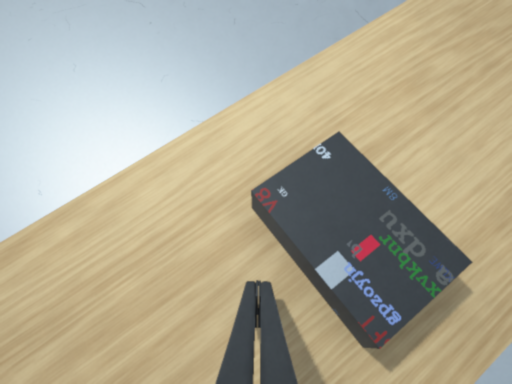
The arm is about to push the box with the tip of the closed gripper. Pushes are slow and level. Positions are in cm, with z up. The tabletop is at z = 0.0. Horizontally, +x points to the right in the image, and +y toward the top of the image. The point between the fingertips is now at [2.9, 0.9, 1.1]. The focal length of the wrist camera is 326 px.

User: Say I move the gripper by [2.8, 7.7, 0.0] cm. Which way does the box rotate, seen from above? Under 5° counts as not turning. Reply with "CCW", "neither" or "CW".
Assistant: CW
